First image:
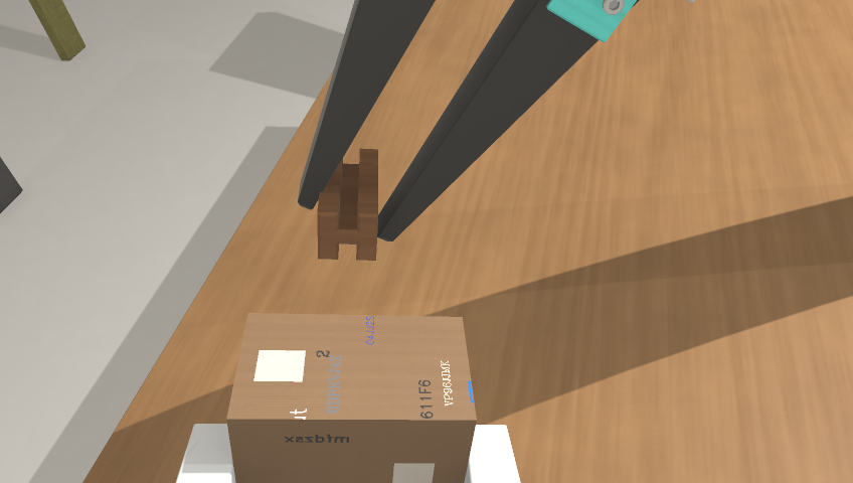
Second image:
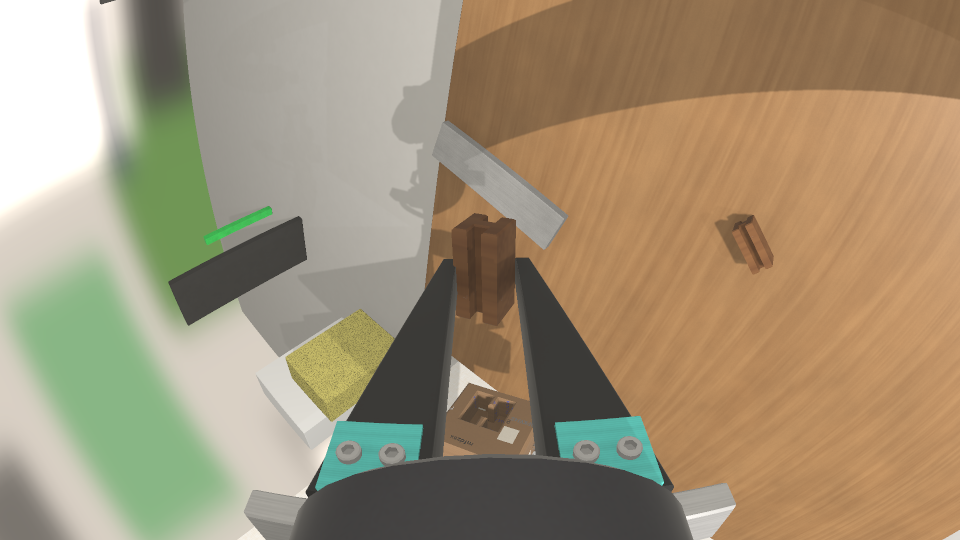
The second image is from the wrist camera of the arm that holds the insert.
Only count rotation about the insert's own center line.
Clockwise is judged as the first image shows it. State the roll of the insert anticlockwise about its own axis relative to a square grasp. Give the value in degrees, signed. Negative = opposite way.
25.4
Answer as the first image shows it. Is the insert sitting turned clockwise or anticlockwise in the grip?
anticlockwise
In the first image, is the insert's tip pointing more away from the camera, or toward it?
toward
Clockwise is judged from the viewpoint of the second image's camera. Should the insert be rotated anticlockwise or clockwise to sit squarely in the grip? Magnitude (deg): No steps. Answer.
anticlockwise, 25.4 degrees
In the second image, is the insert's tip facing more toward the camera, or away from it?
away
